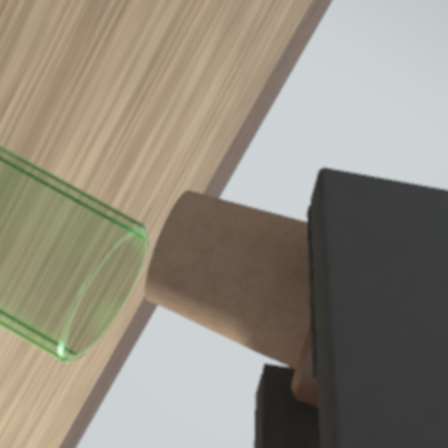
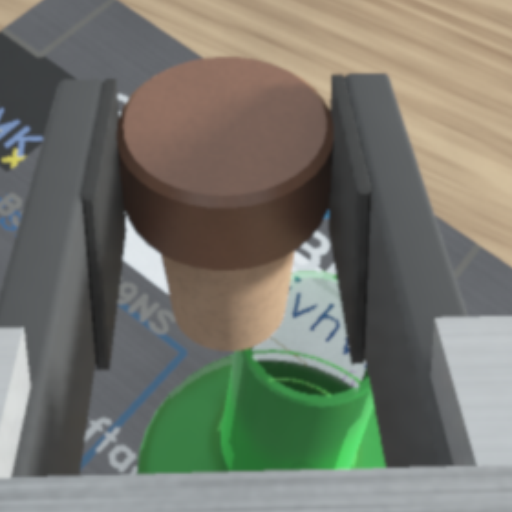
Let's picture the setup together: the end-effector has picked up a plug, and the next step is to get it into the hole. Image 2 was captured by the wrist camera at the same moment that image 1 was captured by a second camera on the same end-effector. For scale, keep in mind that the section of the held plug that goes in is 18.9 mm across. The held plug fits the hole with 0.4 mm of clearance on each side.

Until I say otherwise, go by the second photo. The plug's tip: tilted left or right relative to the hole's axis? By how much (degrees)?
right, 6.4°
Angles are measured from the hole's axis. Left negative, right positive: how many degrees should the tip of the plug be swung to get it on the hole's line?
-6.4°
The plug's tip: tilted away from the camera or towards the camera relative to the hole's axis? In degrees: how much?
towards, 5.7°
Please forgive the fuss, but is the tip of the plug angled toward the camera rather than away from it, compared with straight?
Yes
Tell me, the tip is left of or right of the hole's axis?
left
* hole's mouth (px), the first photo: [107, 294]
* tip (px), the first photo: [169, 245]
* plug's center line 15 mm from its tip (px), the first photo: [272, 283]
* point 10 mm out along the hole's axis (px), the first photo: [167, 328]
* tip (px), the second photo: [229, 305]
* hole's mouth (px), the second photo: [315, 334]
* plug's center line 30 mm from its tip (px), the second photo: [225, 153]
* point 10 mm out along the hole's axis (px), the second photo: [325, 298]
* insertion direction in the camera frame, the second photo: [-0.08, 0.63, 0.78]
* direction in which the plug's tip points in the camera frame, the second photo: [0.01, 0.72, 0.70]
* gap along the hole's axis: 6.5 mm
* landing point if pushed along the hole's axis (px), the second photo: [225, 328]
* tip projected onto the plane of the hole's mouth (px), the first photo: [128, 222]
